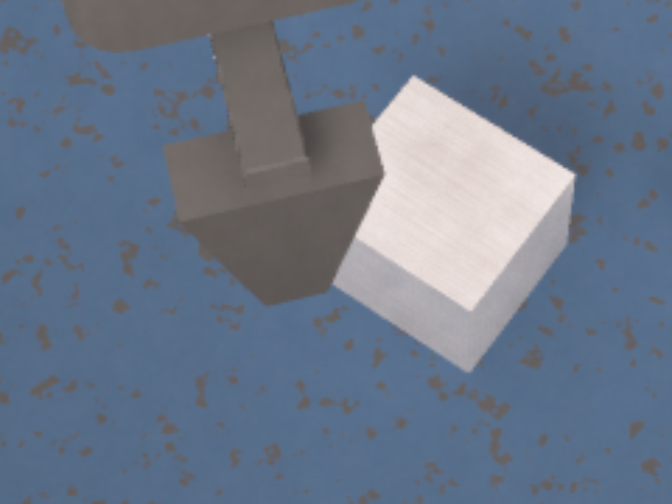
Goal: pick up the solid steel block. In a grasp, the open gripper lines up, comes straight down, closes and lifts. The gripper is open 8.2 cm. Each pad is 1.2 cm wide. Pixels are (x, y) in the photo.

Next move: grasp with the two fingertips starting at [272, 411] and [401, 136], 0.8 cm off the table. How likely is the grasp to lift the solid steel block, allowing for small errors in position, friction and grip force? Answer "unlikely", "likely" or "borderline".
borderline
